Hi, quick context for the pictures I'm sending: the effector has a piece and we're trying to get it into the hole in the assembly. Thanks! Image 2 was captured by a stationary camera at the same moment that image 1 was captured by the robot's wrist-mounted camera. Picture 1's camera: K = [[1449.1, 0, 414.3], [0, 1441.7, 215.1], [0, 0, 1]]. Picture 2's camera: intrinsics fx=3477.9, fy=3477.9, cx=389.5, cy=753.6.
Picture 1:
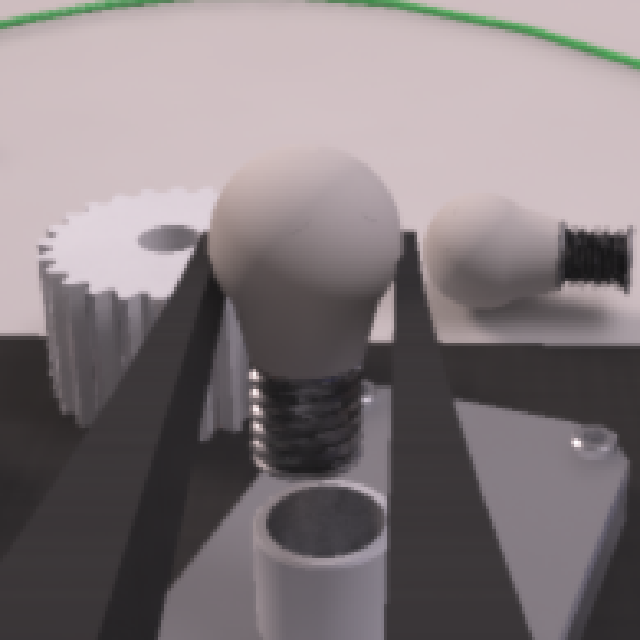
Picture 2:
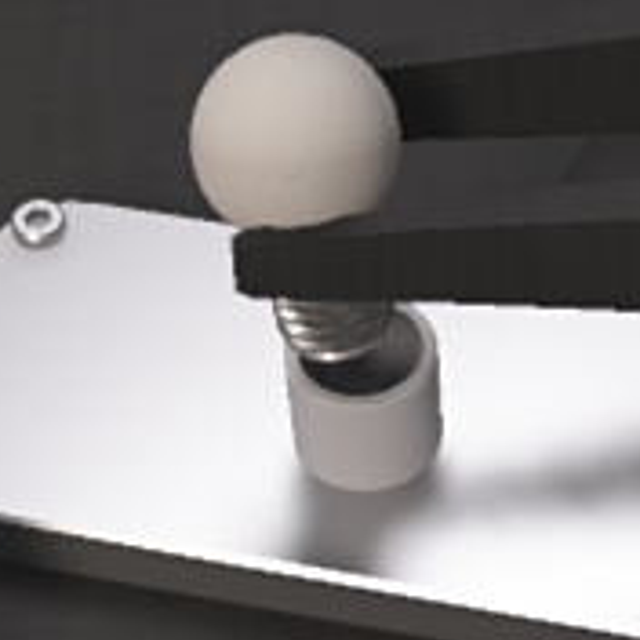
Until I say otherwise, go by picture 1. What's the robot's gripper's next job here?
Swing the piece's back end 5 degrees to the near side, pivoting on its lower end. Shift the piece 1.8 mm right and 2.2 mm to the near side. Then slide it straight in.
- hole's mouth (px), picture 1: (325, 520)
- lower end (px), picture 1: (307, 456)
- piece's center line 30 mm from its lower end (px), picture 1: (305, 188)
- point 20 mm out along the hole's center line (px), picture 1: (321, 358)
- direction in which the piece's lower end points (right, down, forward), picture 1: [-0.02, 0.94, 0.34]
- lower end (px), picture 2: (337, 318)
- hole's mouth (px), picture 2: (360, 348)
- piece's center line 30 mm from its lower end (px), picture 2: (285, 99)
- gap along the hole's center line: 6.8 mm
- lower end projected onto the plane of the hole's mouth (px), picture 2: (341, 364)
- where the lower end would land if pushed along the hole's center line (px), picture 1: (309, 508)
